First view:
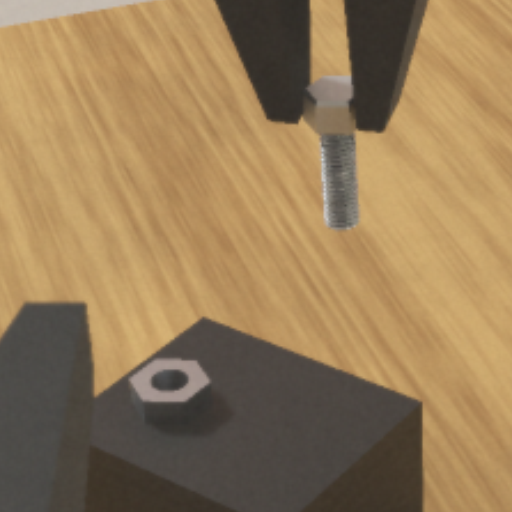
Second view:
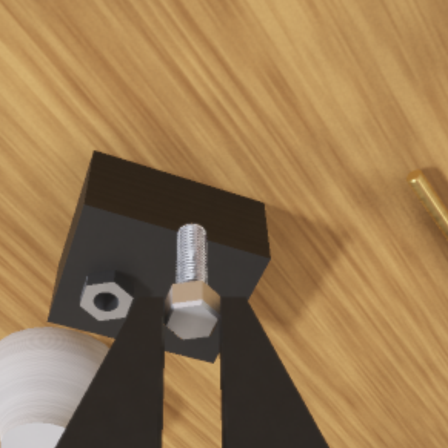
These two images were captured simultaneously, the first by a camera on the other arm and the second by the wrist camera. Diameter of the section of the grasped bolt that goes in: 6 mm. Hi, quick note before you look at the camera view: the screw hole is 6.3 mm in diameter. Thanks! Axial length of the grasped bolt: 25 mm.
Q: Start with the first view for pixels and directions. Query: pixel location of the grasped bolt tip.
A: (342, 222)
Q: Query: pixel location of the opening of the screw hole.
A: (169, 380)
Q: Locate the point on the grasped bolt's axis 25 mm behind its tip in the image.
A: (335, 90)
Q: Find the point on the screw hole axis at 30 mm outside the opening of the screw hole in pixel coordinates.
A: (151, 221)
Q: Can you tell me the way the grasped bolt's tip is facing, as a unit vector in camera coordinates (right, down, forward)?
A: [0.06, 0.78, 0.62]
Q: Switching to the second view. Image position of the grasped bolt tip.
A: (192, 234)
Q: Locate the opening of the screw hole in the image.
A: (106, 301)
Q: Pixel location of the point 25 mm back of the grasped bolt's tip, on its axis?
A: (191, 321)
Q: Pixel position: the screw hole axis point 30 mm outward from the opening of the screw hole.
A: (95, 393)
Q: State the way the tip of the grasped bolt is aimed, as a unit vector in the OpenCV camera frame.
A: [0.00, -0.72, 0.69]
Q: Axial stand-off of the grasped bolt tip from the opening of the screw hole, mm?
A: 14.5 mm
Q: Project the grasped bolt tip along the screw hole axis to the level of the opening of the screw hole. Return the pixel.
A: (192, 194)
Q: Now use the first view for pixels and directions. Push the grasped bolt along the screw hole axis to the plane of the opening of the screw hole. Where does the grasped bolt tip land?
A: (344, 294)
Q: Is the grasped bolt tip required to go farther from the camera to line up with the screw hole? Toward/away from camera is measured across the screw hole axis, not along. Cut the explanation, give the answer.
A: no
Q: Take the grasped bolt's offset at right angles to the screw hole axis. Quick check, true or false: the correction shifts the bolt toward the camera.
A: True
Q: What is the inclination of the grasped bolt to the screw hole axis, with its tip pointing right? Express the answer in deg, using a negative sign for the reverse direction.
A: 1
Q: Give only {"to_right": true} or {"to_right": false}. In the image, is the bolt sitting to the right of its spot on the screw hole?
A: {"to_right": true}
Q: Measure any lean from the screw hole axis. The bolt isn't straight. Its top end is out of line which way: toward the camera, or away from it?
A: toward
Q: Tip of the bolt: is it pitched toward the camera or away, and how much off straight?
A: Away, 2°
